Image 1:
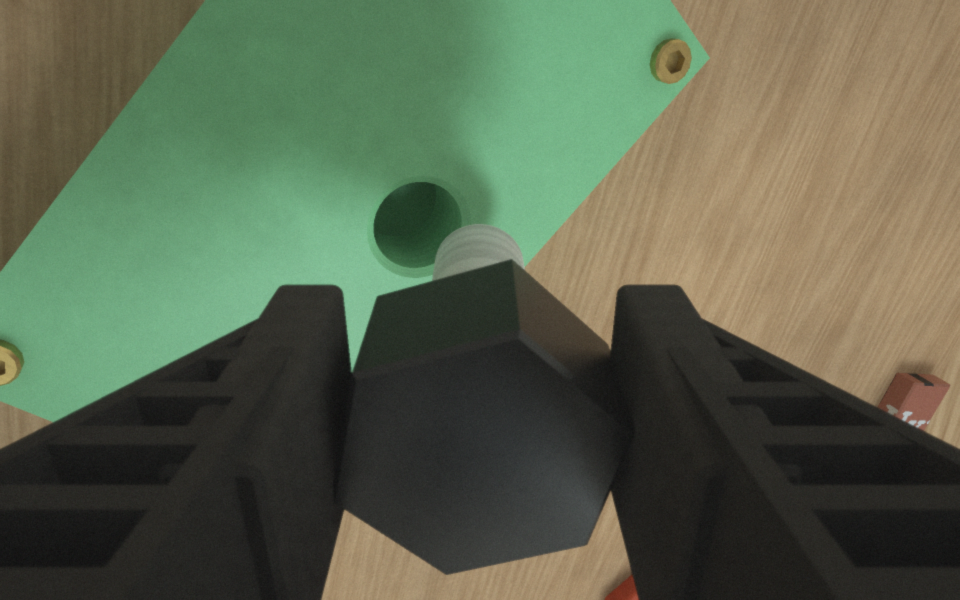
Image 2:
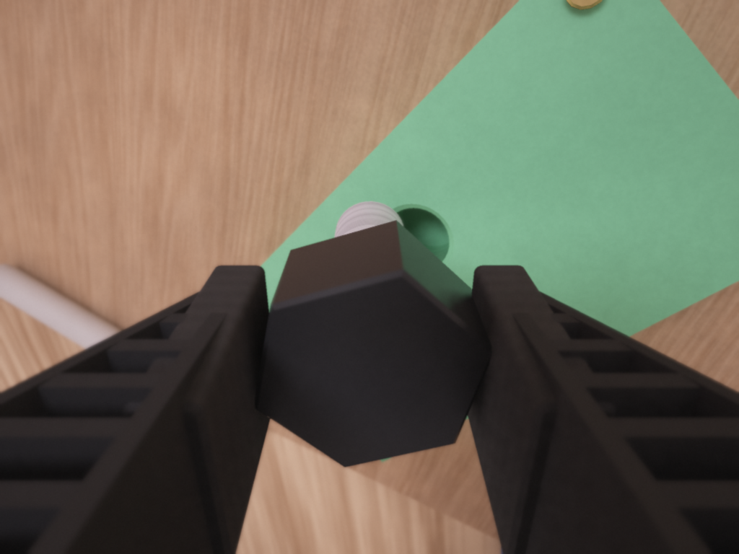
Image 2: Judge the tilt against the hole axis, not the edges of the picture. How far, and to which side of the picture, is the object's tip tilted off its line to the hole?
19° to the left

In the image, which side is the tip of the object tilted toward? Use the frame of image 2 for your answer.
Left

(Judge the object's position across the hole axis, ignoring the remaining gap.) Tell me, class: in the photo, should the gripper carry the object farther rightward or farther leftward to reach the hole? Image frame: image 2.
It should carry it farther rightward.

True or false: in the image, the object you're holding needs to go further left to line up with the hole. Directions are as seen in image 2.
False

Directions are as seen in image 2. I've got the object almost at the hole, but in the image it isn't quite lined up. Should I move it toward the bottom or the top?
bottom
